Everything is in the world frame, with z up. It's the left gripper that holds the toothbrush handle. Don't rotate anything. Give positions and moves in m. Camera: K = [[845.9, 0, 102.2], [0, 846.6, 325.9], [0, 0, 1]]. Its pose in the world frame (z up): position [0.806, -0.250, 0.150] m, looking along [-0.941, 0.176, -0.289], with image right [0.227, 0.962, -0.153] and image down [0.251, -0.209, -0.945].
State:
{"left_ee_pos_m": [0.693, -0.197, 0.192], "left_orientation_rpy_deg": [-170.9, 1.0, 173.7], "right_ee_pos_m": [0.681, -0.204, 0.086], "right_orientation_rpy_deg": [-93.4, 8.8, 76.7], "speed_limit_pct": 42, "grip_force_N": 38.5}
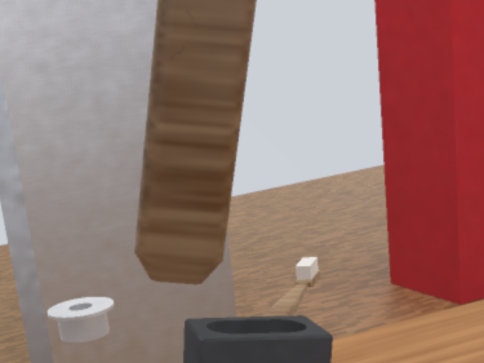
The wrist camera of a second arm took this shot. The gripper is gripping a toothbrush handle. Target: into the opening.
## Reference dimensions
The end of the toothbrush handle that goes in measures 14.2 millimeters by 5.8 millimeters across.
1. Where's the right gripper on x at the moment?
0.681 m
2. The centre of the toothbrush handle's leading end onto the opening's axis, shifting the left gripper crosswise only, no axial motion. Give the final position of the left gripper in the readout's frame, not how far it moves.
[0.693, -0.183, 0.190]
